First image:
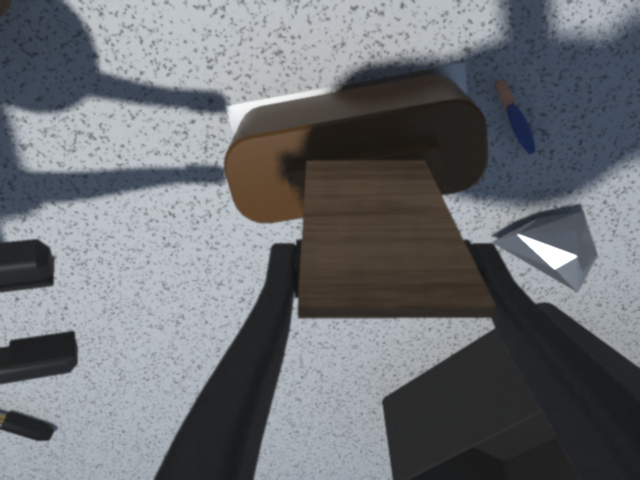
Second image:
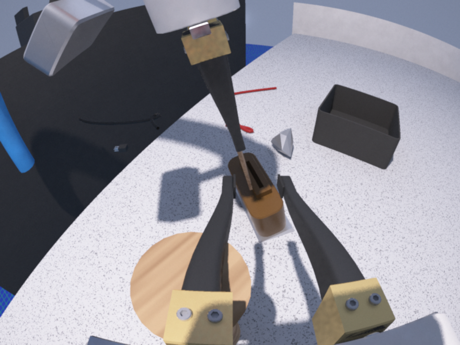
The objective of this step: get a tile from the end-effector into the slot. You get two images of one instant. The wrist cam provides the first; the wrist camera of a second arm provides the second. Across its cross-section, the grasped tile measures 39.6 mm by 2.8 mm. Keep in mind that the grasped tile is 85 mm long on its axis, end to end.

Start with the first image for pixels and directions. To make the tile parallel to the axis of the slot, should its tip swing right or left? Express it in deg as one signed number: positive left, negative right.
-0.4
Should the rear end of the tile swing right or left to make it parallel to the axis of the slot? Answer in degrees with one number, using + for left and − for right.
0.4
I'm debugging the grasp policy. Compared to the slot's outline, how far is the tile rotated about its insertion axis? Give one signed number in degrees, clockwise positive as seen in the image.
10.3°
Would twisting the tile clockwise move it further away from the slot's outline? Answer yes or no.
Yes
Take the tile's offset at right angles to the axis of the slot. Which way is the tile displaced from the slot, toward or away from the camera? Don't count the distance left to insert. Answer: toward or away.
toward
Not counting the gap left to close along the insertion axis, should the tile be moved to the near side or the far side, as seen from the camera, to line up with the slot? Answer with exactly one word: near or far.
far
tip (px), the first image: (365, 164)
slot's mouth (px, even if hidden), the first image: (366, 182)
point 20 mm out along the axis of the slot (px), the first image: (370, 206)
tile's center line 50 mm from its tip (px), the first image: (379, 232)
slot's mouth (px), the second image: (253, 173)
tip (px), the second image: (247, 175)
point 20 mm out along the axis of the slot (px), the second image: (250, 160)
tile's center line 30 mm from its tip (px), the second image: (240, 154)
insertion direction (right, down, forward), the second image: [0.25, 0.65, 0.72]
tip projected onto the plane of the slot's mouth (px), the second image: (247, 175)
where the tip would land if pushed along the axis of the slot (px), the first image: (365, 163)
